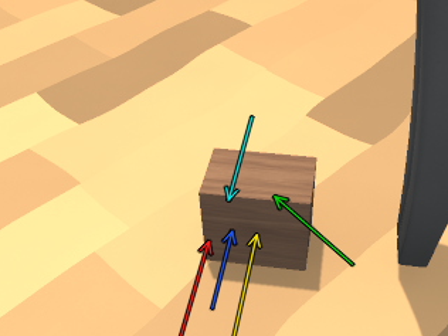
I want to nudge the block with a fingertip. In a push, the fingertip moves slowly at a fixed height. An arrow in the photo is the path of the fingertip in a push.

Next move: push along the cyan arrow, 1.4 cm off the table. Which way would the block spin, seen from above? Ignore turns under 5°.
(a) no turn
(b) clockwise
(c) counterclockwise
c
